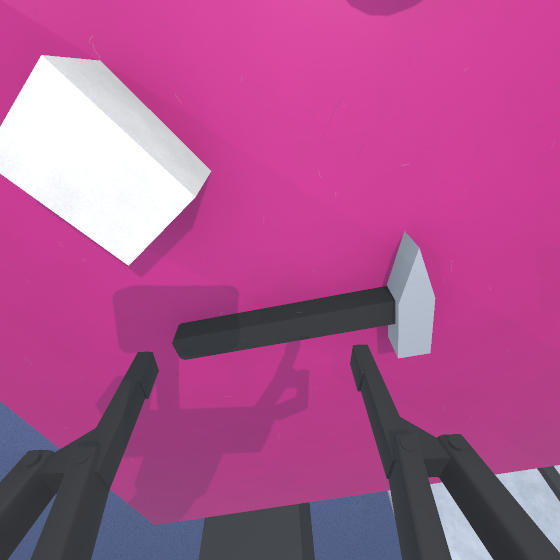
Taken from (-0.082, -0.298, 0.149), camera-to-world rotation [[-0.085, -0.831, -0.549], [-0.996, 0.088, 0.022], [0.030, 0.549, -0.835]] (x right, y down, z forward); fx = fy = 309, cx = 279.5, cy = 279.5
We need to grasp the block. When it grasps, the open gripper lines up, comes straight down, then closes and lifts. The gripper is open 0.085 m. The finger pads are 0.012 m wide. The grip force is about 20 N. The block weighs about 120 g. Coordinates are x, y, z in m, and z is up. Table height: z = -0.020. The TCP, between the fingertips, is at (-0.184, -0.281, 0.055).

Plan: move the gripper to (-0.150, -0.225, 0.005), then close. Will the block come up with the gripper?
No.

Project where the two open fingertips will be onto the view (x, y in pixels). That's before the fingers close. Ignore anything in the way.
(58, 249) and (224, 244)
